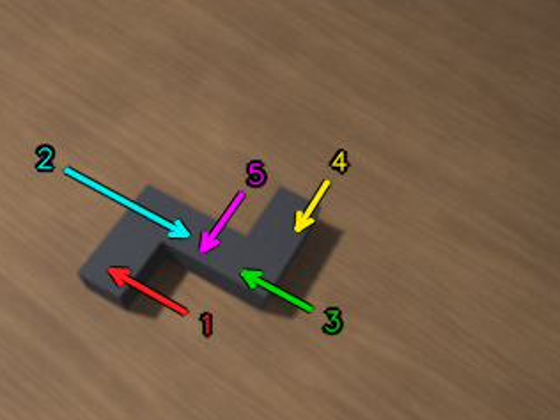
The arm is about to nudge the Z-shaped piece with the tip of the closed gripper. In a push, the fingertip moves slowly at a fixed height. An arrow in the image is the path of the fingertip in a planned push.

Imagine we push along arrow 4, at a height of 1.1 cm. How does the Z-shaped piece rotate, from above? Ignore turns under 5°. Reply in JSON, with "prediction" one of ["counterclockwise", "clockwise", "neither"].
{"prediction": "clockwise"}
